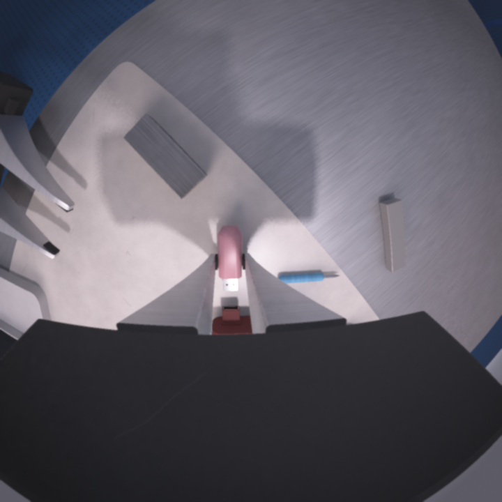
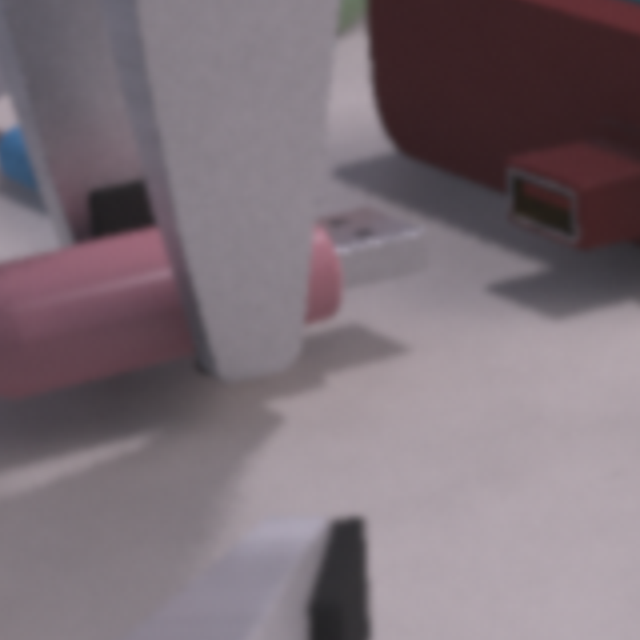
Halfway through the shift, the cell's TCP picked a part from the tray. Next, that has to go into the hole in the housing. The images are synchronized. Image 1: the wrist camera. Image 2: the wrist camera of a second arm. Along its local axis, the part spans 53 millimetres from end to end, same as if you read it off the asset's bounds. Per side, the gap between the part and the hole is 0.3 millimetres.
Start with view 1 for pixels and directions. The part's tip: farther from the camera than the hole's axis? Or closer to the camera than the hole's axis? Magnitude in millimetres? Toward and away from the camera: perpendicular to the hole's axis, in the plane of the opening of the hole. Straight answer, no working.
0.1 mm closer
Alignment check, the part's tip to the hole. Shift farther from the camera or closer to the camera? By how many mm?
0.1 mm farther
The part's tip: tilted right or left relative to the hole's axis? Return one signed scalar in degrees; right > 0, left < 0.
0
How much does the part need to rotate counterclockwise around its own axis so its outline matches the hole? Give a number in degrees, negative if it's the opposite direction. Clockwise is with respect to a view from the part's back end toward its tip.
0
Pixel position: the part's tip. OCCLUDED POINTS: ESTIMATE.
[230, 289]
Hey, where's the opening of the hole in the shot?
[230, 308]
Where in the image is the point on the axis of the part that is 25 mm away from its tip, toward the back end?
[230, 261]
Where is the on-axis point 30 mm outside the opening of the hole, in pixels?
[230, 276]
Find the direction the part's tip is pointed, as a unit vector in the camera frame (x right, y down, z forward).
[-0.02, 0.94, 0.34]
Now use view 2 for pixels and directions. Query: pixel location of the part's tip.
[398, 237]
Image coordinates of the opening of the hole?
[542, 205]
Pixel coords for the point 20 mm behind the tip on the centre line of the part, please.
[231, 276]
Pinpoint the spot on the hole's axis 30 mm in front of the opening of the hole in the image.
[304, 261]
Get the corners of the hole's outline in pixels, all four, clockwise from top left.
[509, 171], [573, 195], [575, 239], [512, 214]
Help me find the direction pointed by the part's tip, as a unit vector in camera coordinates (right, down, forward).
[0.75, -0.25, 0.61]
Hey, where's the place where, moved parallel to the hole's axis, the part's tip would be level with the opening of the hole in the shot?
[541, 203]
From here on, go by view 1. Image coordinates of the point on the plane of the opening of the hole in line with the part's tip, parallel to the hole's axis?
[231, 308]
